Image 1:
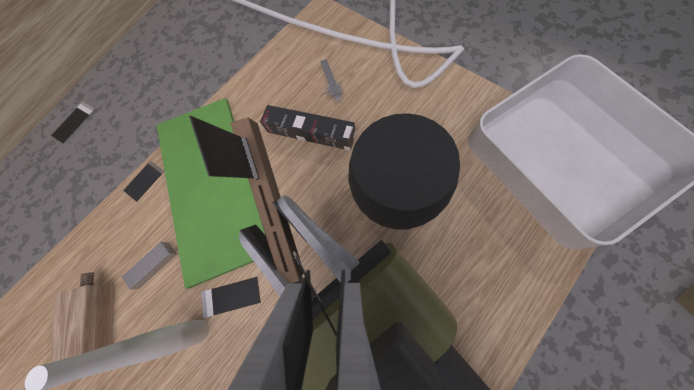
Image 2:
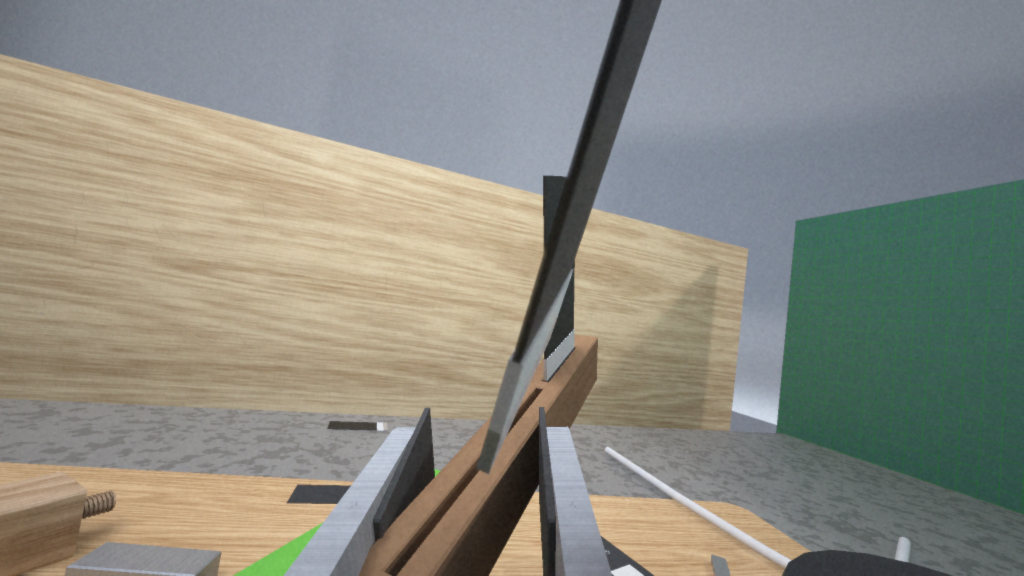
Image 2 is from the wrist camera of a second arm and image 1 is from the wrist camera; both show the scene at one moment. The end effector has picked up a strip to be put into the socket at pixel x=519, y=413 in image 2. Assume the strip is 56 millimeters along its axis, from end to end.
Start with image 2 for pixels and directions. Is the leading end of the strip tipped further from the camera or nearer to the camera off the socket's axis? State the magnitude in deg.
8 degrees further
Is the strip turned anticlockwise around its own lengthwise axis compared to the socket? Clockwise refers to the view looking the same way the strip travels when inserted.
Yes
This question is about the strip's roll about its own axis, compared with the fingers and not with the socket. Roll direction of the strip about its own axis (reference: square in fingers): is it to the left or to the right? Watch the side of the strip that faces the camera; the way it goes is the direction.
Right
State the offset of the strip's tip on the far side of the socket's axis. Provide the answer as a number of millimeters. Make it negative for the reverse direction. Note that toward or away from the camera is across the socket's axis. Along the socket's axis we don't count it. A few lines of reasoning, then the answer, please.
Image 2: leading end at x=523, y=385, socket at x=519, y=413
Image 1: leading end at x=305, y=273, socket at x=265, y=205
Let g be the gap along the axis, d the offset away from image 2's camera, and s the offset to the right in image 2
s ≈ 0.7 mm
In image 2 it looks 2.7 mm out along the axis: 0.85 g + 0.53 d = 2.7
In image 1 it looks 36.4 mm across the axis (down is positive): -0.89 d - 0.46 s = 36.4
Solving: g = 28.9 mm, d = -41.3 mm
Final answer: -41.3
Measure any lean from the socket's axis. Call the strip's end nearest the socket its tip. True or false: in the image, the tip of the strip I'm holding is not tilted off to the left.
False
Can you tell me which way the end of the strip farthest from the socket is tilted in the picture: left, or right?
Right
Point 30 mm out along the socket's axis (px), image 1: x=245, y=211
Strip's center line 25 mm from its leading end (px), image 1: x=313, y=289
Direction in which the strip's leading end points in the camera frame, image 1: [-0.29, 0.03, 0.96]
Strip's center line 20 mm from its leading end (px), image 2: x=584, y=197
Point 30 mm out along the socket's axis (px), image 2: x=515, y=284
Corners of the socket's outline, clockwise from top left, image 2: x=536, y=386, x=543, y=388, x=496, y=446, x=488, y=444
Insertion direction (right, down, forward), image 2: [0.02, 0.97, 0.25]
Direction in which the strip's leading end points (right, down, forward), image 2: [-0.25, 0.89, 0.38]
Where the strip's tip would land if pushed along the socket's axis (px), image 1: x=314, y=256
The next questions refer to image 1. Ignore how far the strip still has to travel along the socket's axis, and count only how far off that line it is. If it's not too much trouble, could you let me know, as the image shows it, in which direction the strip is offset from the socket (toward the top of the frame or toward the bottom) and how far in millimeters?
Toward the bottom of the frame, 30.4 mm
